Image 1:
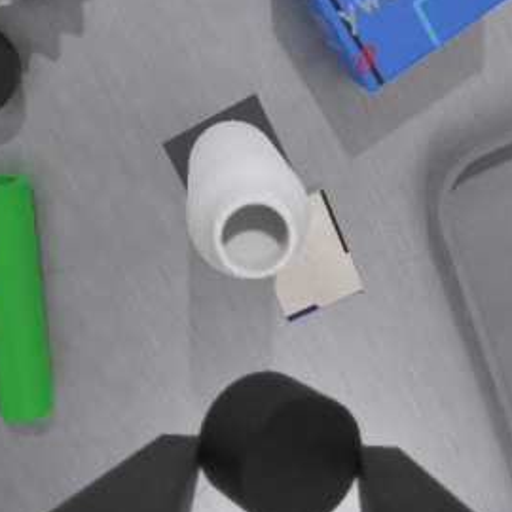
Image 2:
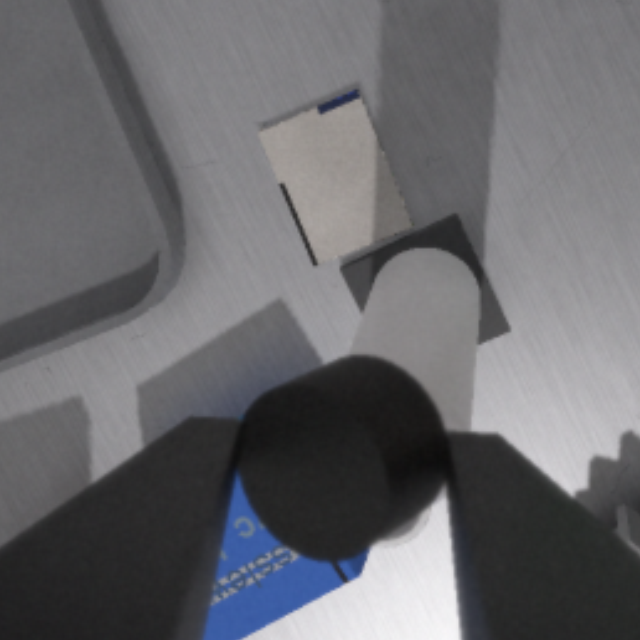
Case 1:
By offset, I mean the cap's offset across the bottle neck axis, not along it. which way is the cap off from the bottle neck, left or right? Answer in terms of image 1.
left

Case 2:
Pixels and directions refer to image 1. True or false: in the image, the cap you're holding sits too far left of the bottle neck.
True

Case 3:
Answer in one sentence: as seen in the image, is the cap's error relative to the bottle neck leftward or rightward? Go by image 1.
Its error is leftward.

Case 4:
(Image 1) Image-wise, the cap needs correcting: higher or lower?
Higher

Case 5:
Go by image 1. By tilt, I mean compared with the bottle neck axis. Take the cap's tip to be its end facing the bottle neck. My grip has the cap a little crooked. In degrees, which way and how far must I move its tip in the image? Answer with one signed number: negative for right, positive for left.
-27°

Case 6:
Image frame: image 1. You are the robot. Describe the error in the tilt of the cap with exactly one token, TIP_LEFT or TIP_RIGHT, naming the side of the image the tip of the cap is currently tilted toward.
TIP_LEFT
